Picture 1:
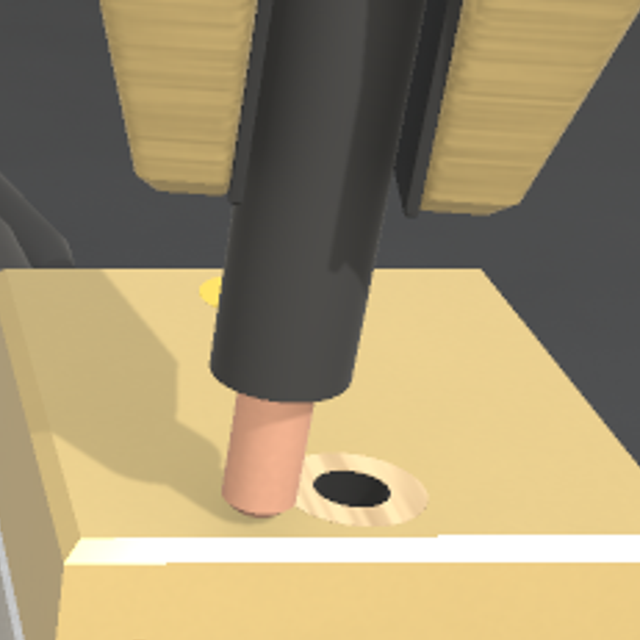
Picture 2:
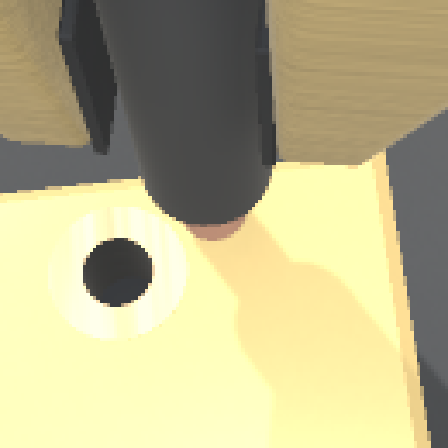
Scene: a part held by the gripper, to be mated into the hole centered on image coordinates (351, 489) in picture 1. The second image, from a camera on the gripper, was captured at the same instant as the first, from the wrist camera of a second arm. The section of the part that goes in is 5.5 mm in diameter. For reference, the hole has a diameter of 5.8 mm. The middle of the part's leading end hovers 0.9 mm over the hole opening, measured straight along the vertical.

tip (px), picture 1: (257, 505)
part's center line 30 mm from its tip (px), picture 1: (325, 108)
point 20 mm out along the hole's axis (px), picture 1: (402, 242)
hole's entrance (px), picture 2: (117, 272)
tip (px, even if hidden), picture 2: (214, 212)
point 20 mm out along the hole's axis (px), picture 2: (86, 186)
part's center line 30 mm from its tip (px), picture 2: (190, 56)
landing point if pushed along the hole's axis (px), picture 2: (214, 215)
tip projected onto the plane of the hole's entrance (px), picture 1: (255, 515)
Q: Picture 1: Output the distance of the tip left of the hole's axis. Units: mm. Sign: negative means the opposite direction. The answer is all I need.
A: 6.6
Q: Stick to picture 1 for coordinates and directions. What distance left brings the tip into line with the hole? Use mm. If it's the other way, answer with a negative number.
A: -6.6
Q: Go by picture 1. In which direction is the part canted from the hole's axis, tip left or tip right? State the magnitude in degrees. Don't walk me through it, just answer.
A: 0.0°
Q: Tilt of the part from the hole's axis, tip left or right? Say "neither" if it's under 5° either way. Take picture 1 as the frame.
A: neither
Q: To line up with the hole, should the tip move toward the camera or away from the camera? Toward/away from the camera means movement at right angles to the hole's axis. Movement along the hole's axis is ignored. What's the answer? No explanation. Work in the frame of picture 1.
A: away
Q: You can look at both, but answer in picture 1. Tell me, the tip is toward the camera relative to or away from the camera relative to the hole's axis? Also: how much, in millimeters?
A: toward, 6.3 mm
